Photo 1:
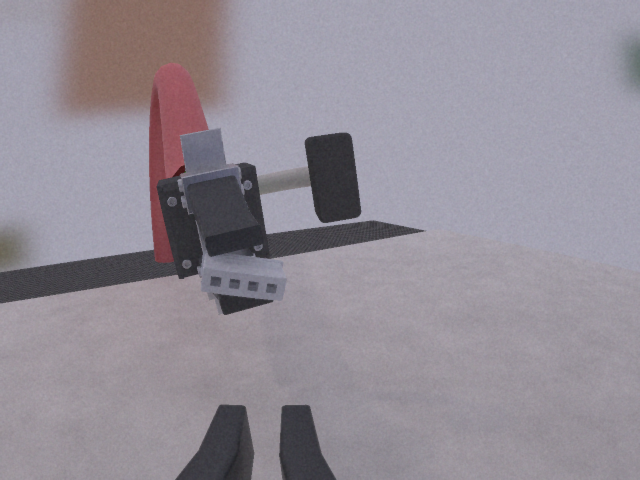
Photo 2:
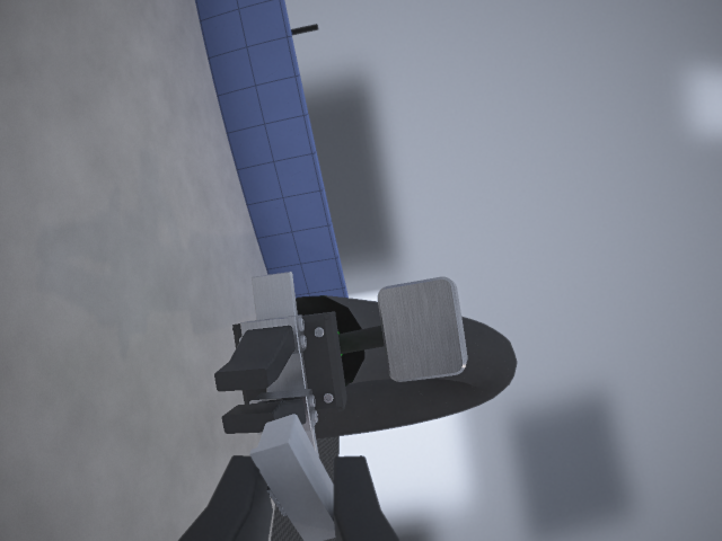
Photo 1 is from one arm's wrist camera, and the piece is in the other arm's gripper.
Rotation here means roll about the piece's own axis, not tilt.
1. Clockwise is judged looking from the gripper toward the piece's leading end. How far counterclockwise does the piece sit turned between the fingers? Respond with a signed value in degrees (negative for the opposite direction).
20.0
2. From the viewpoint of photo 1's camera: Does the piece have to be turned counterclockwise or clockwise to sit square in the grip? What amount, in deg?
counterclockwise, 20.0 degrees
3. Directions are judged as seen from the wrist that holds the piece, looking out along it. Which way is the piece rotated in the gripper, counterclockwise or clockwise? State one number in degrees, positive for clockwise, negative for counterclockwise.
-20.0
